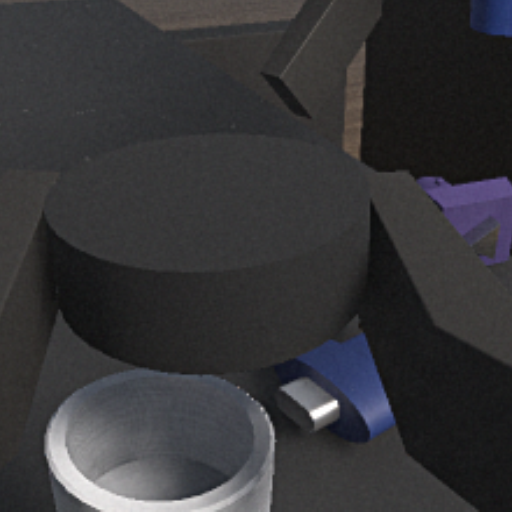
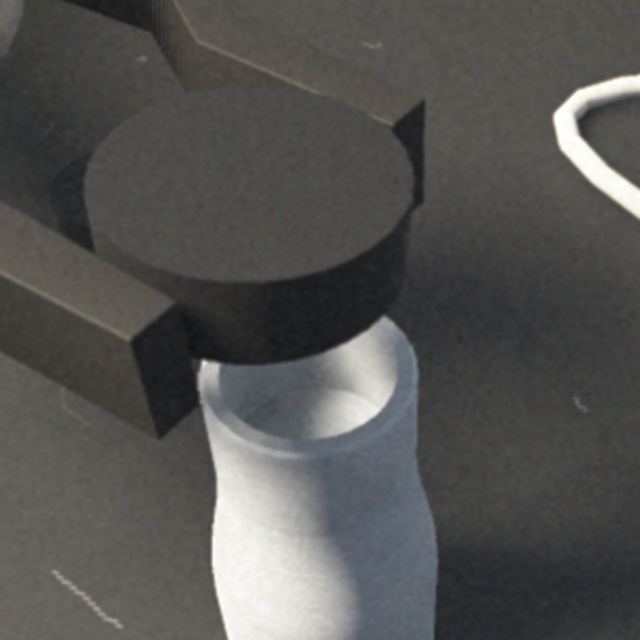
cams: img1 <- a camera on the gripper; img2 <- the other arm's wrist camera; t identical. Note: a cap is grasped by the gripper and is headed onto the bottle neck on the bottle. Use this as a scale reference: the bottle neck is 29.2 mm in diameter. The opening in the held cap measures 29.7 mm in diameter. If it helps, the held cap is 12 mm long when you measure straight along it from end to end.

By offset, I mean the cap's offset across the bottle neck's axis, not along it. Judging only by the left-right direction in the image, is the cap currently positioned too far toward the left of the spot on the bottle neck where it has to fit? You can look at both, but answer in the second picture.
Yes

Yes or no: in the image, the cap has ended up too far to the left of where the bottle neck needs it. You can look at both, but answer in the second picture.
Yes

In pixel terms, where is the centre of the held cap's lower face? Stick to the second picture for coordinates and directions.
[256, 258]

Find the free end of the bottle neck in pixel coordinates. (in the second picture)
[308, 369]

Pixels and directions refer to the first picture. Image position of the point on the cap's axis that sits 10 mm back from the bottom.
[207, 202]

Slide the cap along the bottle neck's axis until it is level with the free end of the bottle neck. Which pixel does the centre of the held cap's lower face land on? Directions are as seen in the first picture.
[211, 434]

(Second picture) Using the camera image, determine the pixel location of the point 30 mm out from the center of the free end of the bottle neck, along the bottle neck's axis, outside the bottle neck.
[291, 189]

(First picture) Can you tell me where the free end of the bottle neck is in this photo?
[159, 433]

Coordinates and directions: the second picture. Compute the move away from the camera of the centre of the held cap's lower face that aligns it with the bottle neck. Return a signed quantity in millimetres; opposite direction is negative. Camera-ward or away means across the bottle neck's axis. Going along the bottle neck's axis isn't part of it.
4.6

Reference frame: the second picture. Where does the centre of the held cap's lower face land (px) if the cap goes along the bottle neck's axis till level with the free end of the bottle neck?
[274, 399]

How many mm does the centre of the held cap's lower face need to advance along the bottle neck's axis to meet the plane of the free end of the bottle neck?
24.5 mm

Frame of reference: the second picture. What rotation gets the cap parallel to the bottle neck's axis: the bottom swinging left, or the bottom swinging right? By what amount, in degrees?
right, 3°

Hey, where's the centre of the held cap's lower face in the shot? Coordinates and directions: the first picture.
[212, 282]
